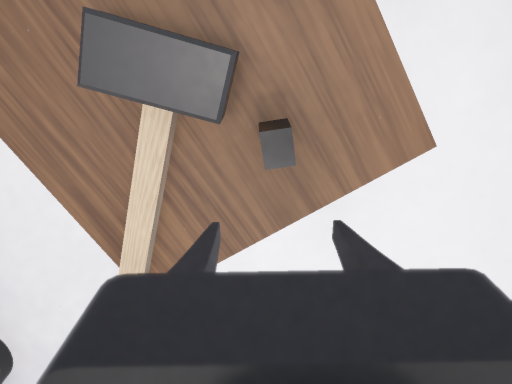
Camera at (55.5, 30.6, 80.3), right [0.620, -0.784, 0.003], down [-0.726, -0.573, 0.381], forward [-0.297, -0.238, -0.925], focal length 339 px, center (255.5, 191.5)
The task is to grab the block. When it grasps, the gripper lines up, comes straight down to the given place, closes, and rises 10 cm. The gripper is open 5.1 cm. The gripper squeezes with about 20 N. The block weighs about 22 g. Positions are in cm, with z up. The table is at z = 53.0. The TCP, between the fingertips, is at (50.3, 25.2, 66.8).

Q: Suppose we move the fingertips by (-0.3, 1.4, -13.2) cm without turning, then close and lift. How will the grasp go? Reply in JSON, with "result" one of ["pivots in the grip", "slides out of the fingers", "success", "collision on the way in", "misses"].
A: {"result": "collision on the way in"}

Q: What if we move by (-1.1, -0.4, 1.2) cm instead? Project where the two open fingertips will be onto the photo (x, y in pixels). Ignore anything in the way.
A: (210, 266) and (328, 264)

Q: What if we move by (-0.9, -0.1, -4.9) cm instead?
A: (219, 201) and (305, 200)

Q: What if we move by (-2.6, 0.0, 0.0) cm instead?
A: (187, 269) and (294, 267)
